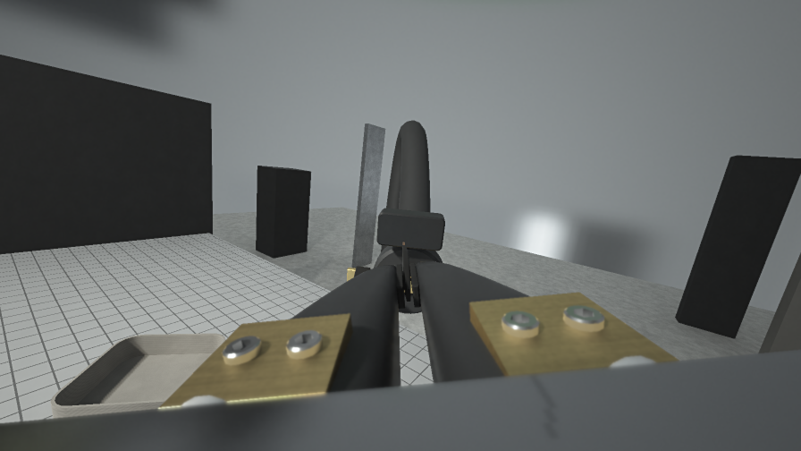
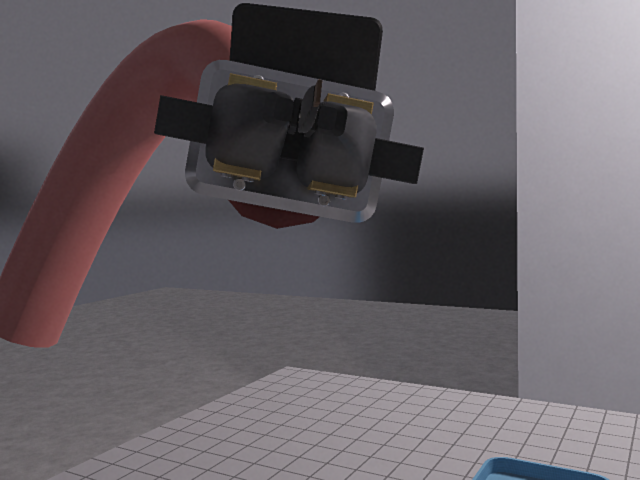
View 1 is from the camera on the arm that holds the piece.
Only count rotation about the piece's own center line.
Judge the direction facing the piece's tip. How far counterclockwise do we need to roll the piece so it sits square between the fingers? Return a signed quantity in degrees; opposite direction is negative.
-5
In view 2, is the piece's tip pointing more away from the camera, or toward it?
Toward
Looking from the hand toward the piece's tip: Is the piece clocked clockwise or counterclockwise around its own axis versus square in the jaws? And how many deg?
Clockwise, 5°
